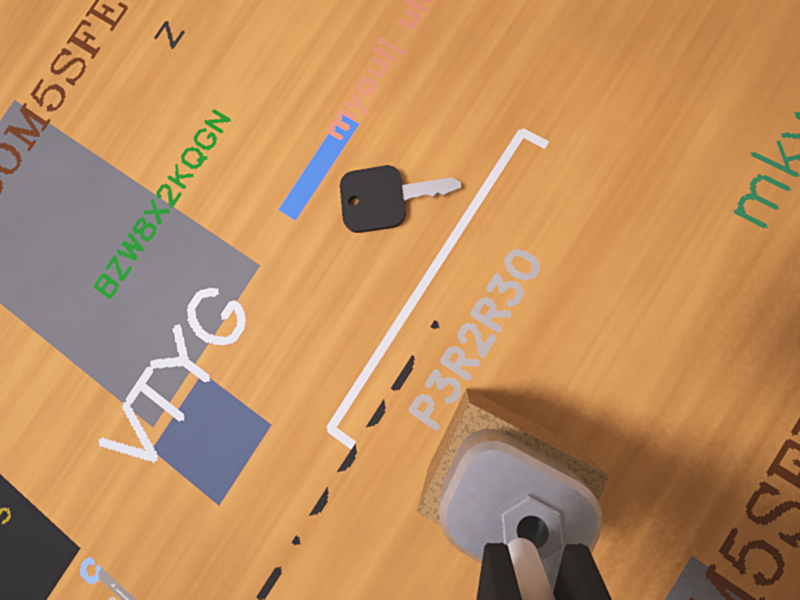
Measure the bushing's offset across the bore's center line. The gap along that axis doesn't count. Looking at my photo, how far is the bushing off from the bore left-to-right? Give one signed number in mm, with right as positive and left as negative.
-3.6 mm
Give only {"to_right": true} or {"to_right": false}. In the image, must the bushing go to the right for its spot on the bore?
{"to_right": true}
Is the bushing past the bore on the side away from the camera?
Yes
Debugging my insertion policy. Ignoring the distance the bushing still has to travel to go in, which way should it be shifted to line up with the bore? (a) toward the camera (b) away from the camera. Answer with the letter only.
a
